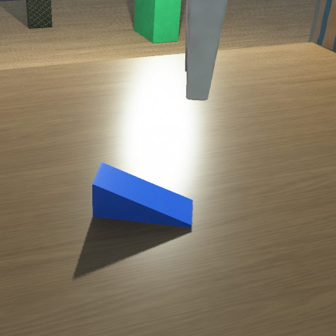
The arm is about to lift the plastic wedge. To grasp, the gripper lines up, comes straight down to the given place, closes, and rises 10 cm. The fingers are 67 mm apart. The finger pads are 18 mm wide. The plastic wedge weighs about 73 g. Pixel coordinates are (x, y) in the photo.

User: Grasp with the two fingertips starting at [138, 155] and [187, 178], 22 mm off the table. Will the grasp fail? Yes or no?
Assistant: Yes
